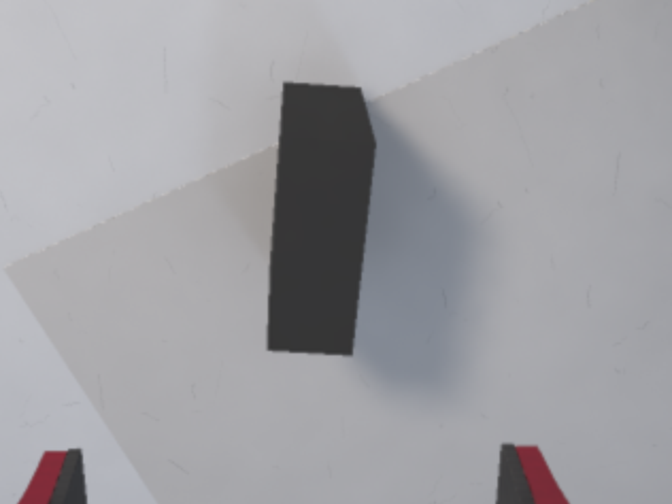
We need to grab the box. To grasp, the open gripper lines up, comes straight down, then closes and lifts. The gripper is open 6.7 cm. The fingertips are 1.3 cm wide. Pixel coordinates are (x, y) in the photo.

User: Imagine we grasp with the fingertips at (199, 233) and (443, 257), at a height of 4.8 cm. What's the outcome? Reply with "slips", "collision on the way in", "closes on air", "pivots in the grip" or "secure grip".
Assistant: secure grip
